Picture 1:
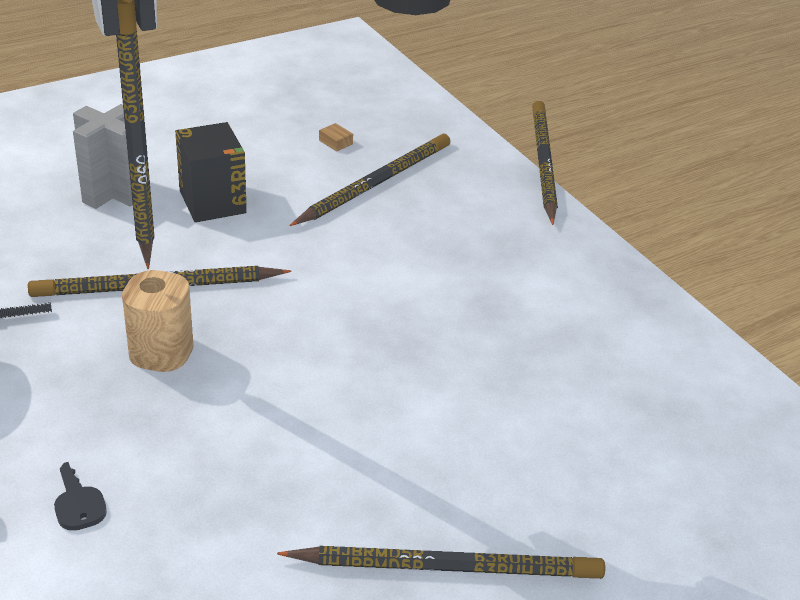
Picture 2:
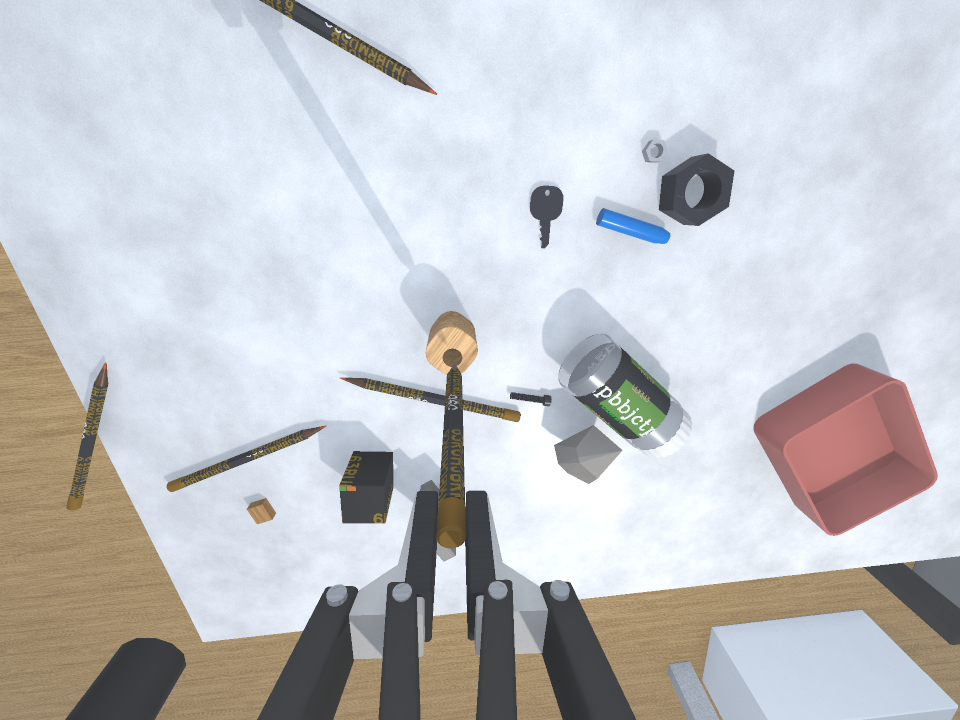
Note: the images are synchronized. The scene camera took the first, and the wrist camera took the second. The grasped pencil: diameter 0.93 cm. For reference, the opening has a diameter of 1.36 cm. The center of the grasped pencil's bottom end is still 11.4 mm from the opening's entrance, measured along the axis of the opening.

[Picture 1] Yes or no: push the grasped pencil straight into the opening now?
Yes. It's lined up and straight, so guide it straight in.
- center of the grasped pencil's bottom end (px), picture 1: [148, 268]
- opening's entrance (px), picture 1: [152, 285]
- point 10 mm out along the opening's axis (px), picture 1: [151, 270]
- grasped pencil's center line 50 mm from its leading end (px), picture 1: [140, 188]
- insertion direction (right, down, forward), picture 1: [-0.06, 0.77, 0.63]
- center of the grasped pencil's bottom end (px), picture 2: [454, 363]
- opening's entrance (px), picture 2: [452, 357]
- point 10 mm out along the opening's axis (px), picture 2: [452, 363]
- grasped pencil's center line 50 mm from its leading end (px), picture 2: [454, 397]
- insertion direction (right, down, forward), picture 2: [-0.06, -0.36, 0.93]
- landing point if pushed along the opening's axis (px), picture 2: [454, 357]
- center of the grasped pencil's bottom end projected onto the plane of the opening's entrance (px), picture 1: [149, 286]
